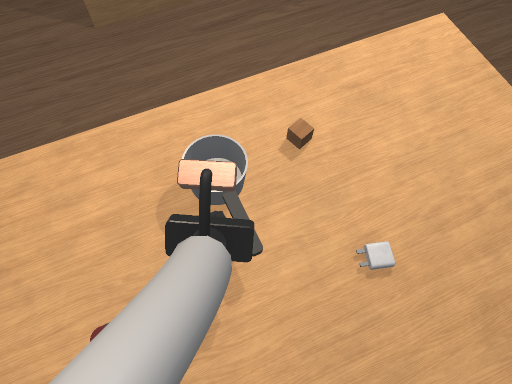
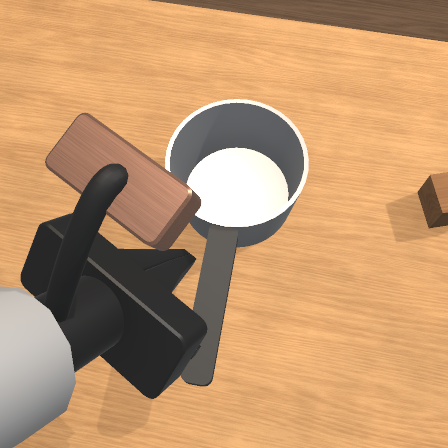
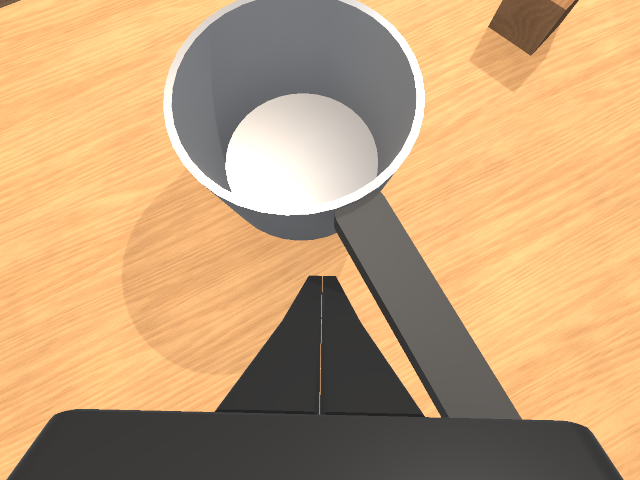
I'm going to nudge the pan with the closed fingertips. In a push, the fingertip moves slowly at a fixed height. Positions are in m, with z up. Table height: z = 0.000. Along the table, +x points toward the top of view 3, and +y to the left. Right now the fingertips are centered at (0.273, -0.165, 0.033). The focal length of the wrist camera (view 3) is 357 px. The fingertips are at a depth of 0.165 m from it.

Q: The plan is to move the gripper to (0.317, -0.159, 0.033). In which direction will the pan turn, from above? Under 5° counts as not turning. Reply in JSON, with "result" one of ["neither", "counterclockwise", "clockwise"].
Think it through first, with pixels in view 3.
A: The push goes from (322, 280) to (311, 191).
In view 3, it goes mostly up.
The center of mass is at (306, 150). Projected to the push's height, it's at (306, 145).
The push's line passes through the center of mass.
Pushing up, through the center of mass, slides it with almost no turn.
Answer: {"result": "neither"}
